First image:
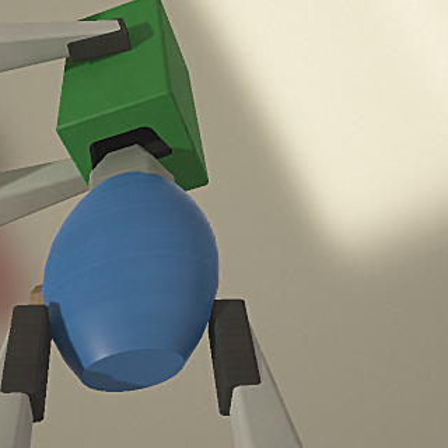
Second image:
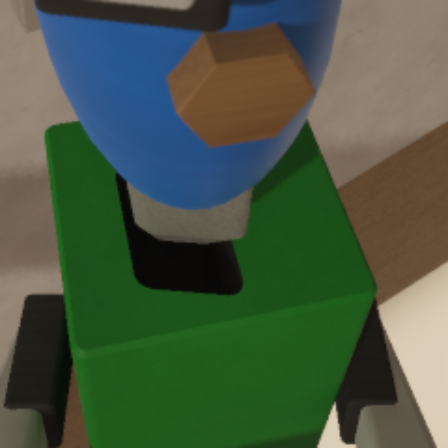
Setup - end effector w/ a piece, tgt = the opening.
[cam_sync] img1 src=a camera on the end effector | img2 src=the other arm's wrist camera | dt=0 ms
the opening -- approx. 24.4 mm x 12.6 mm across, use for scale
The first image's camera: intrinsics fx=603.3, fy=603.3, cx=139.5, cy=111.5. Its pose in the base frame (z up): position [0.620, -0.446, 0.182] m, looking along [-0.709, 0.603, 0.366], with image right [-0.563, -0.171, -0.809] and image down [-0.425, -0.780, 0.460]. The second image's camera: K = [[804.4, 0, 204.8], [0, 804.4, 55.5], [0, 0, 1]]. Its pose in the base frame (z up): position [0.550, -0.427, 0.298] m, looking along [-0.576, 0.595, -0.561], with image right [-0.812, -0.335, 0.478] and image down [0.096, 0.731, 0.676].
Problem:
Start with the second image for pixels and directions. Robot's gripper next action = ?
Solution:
It's lined up and straight, so push it straight in.
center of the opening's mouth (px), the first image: (126,150)
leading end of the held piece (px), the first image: (126,157)
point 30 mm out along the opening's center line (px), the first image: (128,228)
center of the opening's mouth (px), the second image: (173,215)
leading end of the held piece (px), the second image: (173,201)
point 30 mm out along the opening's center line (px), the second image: (175,47)
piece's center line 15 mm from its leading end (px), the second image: (174,124)
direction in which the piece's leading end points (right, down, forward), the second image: [-0.04, 0.70, 0.71]
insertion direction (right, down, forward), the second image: [-0.04, 0.70, 0.71]
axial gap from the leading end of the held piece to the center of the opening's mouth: 3.0 mm
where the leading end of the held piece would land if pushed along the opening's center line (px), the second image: (173,215)
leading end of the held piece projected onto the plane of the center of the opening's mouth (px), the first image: (126,150)
